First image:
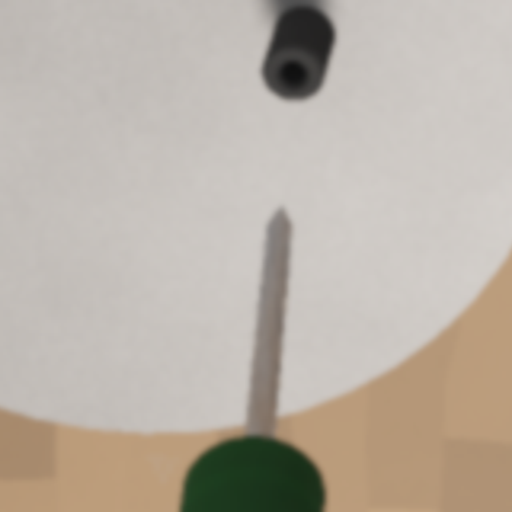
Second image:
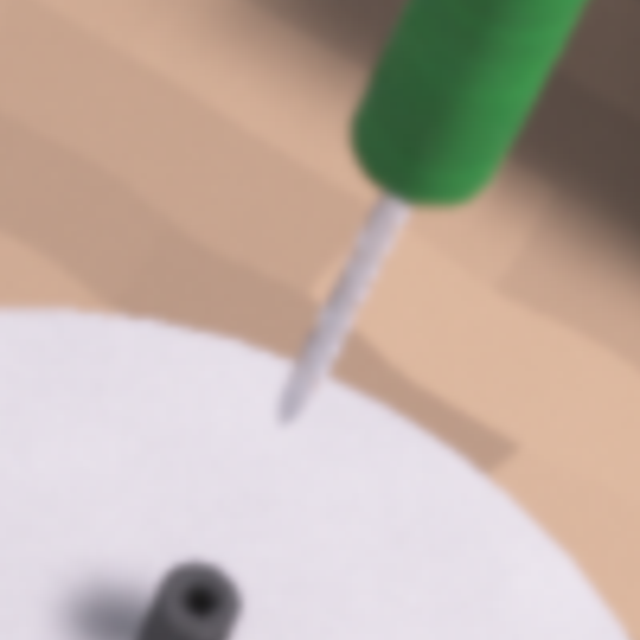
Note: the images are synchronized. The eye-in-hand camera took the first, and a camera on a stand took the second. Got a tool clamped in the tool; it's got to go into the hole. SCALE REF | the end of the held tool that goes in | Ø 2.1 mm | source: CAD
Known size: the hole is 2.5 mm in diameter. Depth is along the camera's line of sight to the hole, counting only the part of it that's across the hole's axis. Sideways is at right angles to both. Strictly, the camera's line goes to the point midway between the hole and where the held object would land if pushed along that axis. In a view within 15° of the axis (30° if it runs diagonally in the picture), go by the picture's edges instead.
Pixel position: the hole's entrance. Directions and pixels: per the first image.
(292, 74)

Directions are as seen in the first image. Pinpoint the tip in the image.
(281, 207)

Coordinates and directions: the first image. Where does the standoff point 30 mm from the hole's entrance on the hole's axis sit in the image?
(240, 246)

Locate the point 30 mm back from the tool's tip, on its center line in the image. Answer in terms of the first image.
(259, 438)

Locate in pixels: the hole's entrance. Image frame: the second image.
(200, 597)

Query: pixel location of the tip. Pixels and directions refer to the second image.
(281, 425)

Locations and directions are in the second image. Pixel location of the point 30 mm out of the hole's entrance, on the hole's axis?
(279, 405)

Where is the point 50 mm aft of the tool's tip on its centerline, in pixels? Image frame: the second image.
(483, 24)

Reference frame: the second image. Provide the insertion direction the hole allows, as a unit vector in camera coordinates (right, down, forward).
[0.01, 0.49, 0.87]

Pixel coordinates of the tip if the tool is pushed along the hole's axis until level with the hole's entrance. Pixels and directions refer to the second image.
(219, 574)

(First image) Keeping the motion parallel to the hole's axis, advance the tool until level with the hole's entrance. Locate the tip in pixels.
(317, 77)

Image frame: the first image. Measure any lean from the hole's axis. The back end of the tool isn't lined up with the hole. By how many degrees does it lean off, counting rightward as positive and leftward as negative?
+5°

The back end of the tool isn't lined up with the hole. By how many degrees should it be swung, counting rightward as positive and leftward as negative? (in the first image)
-5°

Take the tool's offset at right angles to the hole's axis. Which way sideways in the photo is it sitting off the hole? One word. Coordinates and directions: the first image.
right

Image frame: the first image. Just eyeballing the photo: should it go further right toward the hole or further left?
It should go further left.

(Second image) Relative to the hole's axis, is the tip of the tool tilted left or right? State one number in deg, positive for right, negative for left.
-2
